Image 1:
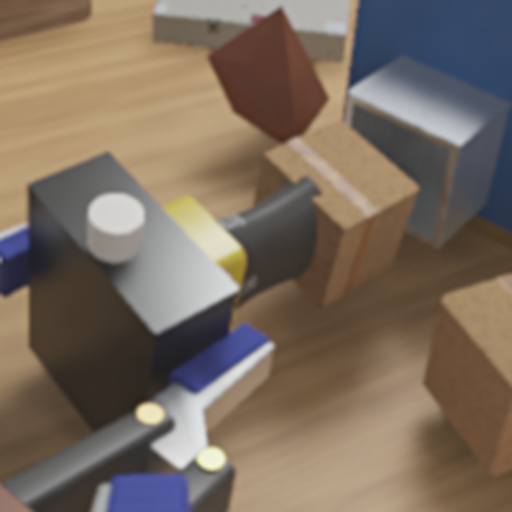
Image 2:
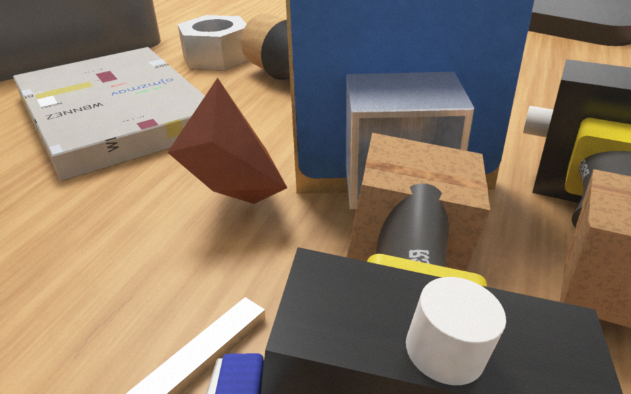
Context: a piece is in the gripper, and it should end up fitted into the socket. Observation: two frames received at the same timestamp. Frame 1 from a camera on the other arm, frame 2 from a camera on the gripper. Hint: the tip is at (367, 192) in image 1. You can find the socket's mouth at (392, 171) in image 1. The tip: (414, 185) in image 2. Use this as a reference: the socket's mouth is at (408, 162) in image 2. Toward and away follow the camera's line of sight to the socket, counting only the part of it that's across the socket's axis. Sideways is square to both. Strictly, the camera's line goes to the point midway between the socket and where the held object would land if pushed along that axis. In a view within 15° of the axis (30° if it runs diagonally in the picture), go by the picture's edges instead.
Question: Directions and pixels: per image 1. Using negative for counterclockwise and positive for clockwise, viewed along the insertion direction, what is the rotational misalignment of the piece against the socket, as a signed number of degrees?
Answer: +8°
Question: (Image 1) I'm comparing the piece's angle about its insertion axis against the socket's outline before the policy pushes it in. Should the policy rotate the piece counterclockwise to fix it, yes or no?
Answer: Yes.
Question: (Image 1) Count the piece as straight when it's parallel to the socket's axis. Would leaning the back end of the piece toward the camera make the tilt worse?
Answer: No
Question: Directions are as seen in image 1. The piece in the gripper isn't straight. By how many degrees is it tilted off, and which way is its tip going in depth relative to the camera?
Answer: 6°, tip toward the camera
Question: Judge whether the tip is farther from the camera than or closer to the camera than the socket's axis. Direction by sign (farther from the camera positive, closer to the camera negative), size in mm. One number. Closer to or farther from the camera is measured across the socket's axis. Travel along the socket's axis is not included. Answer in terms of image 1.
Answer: 0.3
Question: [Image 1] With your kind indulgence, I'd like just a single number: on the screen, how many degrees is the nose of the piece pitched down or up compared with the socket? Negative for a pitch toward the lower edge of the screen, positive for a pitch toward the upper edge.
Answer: -9°
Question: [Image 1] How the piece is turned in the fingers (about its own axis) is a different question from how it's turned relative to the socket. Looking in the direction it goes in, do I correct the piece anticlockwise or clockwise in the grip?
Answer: anticlockwise
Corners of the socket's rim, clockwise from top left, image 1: (353, 102), (450, 149), (431, 239), (340, 191)
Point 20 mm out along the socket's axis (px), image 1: (350, 205)
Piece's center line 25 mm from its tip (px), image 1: (298, 229)
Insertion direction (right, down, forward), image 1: [0.62, -0.45, 0.64]
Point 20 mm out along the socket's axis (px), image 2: (418, 200)
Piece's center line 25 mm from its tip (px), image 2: (411, 240)
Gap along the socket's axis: 12.0 mm
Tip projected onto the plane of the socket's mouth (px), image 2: (408, 163)
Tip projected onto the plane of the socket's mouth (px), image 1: (392, 173)
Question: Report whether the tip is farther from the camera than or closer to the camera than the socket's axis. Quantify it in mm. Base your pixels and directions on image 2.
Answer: 0.5 mm farther
